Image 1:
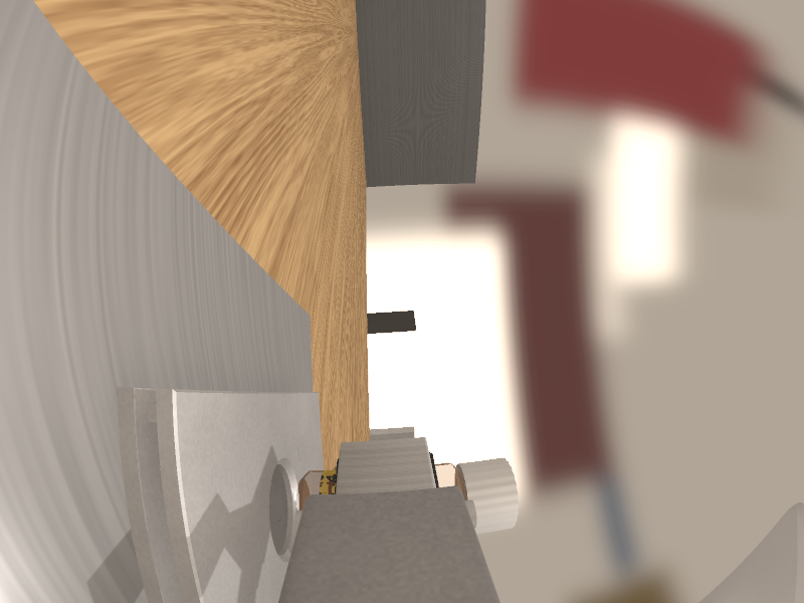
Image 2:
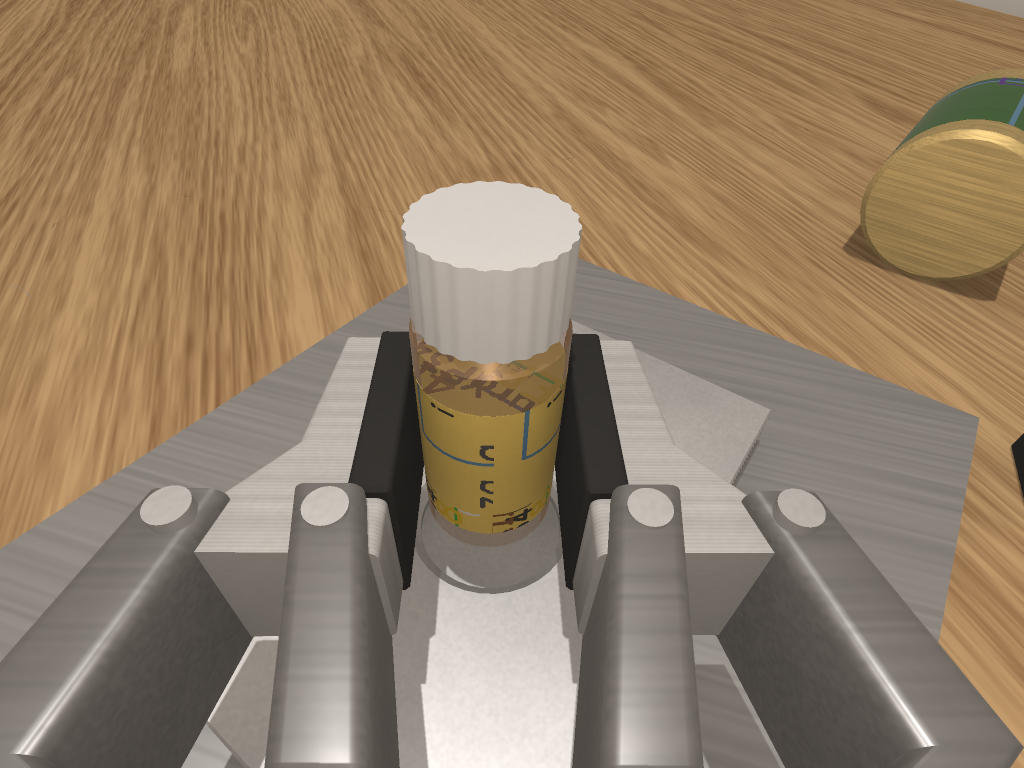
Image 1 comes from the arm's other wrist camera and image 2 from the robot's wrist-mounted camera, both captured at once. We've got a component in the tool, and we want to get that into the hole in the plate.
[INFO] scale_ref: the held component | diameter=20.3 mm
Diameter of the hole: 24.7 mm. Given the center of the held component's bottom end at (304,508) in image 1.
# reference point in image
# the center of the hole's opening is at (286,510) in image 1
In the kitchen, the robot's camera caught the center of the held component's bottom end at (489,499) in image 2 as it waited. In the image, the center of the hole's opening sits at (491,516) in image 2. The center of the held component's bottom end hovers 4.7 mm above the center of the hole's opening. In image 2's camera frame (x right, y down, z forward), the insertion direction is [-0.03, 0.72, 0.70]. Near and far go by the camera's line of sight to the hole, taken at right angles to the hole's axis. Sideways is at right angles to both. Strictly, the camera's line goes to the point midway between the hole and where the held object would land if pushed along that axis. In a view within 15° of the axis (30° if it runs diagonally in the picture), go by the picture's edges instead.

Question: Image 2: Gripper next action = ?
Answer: It's lined up and straight, so slide it straight in.
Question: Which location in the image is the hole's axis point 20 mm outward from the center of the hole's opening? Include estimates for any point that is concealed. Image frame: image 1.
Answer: (363,510)
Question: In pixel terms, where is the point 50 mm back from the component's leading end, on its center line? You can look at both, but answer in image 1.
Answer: (499,494)
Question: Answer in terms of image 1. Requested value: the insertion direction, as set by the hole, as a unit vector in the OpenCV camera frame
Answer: [-1.00, 0.06, -0.04]
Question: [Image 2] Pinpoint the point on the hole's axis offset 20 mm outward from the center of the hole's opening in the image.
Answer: (492,443)
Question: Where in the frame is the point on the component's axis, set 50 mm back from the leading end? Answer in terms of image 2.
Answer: (492,237)
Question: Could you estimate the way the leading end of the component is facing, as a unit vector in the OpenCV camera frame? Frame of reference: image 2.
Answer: [-0.03, 0.72, 0.70]
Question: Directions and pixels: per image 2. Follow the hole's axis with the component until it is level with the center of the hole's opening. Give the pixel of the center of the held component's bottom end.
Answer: (489,514)
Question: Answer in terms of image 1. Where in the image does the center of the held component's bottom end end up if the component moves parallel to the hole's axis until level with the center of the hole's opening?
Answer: (286,508)
